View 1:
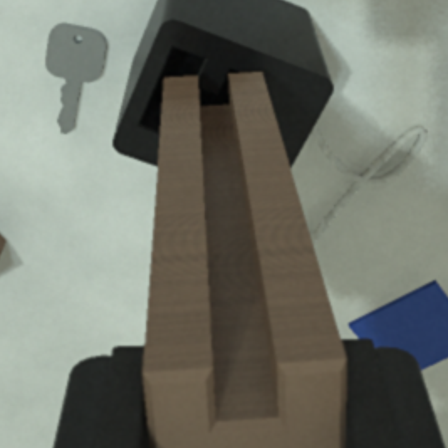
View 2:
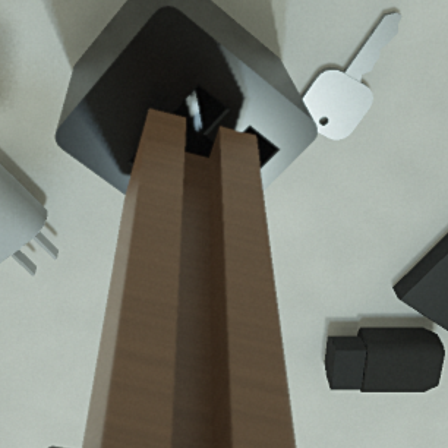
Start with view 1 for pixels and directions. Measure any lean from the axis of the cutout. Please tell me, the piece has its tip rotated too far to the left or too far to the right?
Too far to the left.
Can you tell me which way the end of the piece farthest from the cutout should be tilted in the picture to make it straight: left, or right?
Left
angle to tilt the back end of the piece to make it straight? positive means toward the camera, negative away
-6°
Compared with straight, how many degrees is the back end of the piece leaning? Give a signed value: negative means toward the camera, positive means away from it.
-6°
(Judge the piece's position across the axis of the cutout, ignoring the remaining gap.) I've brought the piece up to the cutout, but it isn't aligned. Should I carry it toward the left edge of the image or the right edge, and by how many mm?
The left edge, 5.5 mm
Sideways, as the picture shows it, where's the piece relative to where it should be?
Too far right
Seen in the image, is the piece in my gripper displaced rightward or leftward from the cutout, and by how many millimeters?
Rightward, 5.5 mm
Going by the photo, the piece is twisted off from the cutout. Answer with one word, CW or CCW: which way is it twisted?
CCW
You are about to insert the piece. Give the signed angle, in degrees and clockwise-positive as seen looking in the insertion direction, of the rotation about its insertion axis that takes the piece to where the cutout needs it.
+25°
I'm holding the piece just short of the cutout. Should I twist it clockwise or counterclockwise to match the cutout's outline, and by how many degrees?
Clockwise, 25 degrees.
